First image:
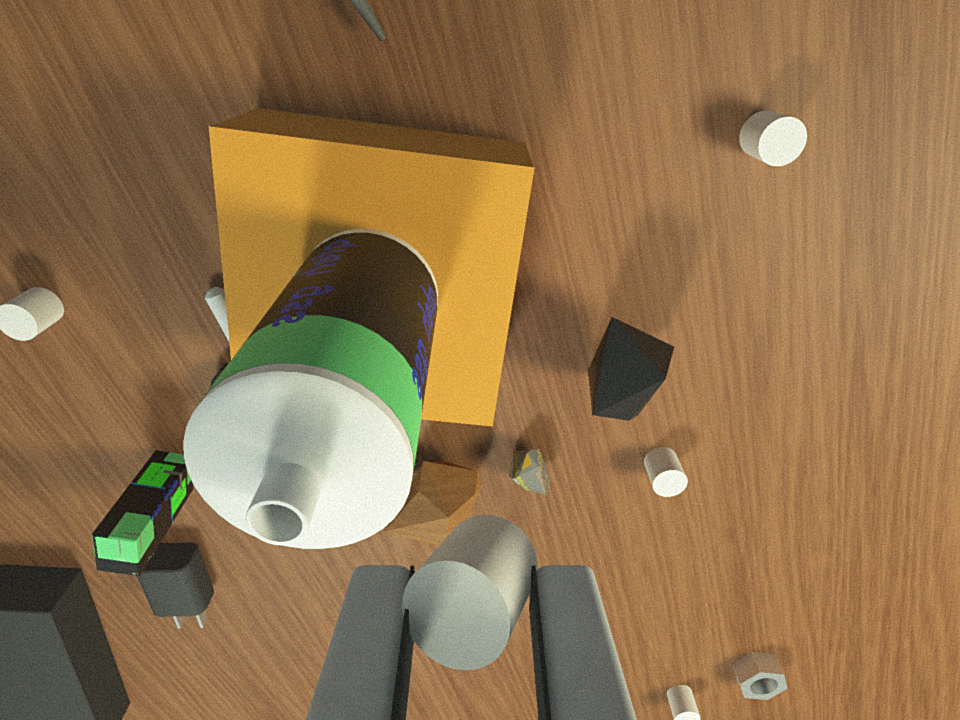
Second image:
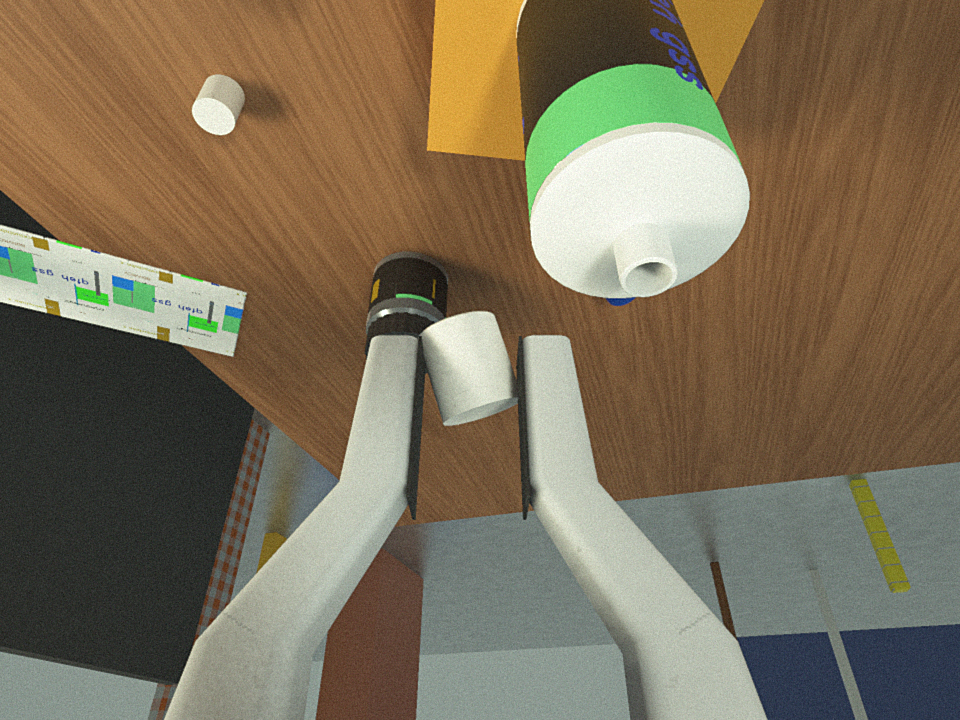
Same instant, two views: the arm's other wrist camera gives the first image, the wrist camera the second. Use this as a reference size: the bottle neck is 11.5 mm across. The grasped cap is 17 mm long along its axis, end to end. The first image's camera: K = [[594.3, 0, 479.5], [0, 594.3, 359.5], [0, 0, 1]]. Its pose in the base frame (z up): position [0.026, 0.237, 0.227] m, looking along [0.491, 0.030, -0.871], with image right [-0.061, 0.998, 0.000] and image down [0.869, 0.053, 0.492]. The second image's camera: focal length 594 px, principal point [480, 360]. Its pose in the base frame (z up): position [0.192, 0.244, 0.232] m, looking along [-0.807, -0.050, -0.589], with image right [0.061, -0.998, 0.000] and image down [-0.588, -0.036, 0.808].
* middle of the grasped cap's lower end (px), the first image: [491, 560]
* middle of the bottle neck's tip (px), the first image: [276, 523]
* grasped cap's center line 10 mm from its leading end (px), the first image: [471, 589]
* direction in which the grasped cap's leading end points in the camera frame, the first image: [0.31, -0.12, 0.94]
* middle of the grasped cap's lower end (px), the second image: [456, 327]
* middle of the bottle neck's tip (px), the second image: [648, 278]
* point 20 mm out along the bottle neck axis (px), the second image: [667, 358]
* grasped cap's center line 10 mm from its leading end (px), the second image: [471, 375]
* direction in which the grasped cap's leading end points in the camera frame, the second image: [-0.31, -0.92, 0.23]
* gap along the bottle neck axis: 10.8 mm
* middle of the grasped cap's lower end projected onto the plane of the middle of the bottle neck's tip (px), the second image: [457, 287]
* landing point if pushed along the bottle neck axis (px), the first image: [490, 513]
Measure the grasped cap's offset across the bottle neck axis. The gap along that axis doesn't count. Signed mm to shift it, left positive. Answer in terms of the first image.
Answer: 37.4 mm
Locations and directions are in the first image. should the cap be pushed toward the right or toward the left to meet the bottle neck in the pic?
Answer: toward the left
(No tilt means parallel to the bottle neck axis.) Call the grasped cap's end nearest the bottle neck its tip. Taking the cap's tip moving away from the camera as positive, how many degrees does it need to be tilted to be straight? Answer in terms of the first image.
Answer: -17.8°
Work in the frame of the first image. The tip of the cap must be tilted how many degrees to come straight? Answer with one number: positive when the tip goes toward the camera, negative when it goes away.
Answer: +17.8°
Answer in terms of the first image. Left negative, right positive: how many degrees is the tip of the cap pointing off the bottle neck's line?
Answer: 22.1°
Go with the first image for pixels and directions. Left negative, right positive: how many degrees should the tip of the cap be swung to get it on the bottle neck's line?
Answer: -22.1°
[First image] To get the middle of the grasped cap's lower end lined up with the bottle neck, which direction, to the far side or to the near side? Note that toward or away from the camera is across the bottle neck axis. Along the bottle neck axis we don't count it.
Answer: far side
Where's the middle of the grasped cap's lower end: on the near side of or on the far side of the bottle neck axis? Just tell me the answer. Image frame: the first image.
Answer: near side
